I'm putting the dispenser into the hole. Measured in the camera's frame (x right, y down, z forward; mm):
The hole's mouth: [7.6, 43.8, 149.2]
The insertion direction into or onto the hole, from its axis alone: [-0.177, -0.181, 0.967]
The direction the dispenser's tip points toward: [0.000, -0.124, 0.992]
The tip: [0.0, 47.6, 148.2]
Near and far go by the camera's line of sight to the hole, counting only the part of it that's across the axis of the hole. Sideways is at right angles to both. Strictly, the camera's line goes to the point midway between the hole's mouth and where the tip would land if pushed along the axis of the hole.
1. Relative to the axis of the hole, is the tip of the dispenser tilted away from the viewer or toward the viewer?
away
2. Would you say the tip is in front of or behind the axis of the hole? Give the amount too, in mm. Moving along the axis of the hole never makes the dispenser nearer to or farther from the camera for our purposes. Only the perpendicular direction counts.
0 mm
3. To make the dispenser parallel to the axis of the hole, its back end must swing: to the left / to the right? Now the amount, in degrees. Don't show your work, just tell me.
right, 8 degrees
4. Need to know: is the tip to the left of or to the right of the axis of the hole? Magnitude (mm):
left, 9 mm
